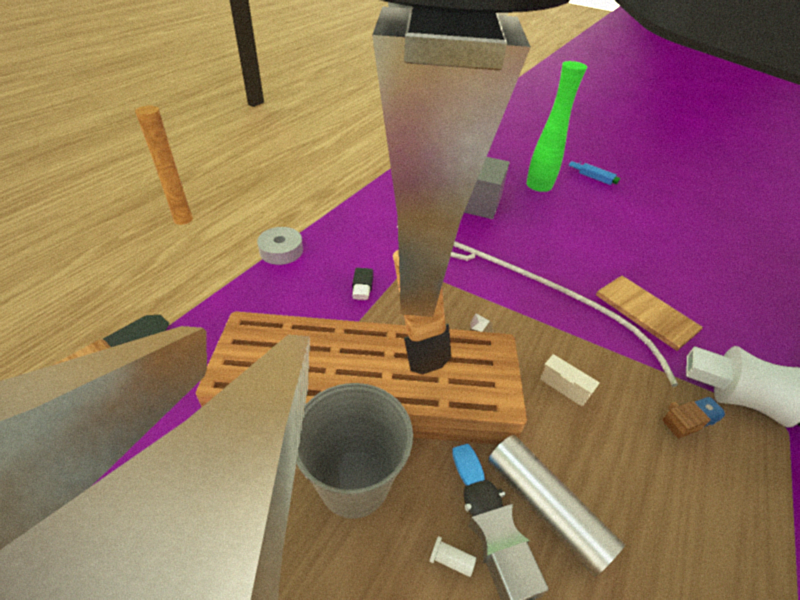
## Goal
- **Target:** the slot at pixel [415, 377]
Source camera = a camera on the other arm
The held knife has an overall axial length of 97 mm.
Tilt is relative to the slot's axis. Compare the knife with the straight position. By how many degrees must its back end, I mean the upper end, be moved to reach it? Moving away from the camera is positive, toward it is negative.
+5°
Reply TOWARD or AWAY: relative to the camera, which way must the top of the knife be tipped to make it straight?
AWAY
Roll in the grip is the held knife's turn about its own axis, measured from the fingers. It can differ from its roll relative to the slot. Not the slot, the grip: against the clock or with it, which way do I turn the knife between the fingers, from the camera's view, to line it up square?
with
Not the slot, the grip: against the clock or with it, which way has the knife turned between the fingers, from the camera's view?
against
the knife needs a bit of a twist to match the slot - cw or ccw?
cw
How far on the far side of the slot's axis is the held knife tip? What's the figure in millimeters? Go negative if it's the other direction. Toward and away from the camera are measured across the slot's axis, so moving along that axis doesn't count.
-1.3
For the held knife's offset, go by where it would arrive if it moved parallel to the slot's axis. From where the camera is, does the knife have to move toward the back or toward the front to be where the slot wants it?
back
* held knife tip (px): (431, 371)
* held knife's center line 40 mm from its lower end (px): (426, 329)
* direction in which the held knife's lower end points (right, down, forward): [0.13, 0.67, 0.74]
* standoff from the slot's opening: 10.3 mm
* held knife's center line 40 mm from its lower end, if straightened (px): (439, 326)
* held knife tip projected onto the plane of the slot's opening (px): (430, 381)
